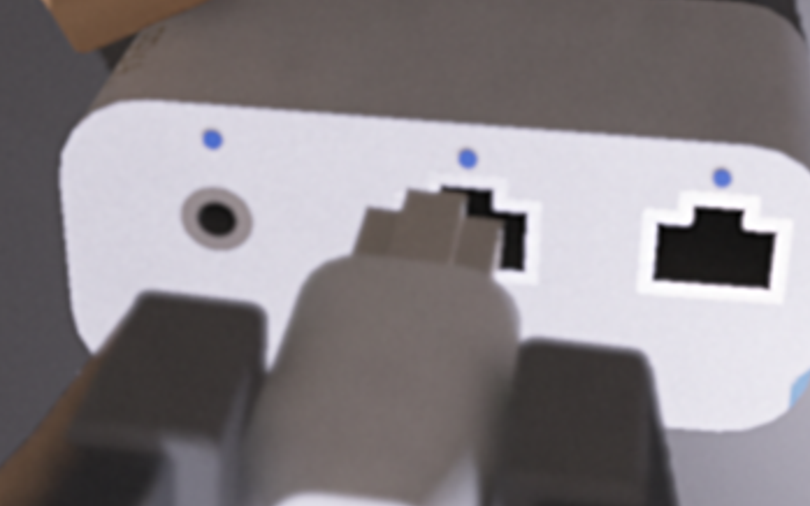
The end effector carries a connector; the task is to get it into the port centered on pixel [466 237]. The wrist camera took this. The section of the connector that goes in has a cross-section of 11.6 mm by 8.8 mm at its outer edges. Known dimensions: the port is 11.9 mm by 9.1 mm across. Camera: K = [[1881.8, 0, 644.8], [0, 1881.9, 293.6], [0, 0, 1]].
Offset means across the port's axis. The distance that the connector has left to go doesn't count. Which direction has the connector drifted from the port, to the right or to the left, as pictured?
It has drifted to the left.

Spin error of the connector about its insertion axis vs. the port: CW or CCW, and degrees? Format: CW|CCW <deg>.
CW 3

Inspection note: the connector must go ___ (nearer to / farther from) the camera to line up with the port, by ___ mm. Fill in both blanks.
Farther from, 8 mm

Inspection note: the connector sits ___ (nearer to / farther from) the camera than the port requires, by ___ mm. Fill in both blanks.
Nearer to, 8 mm

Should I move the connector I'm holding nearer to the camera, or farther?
I should move it farther.
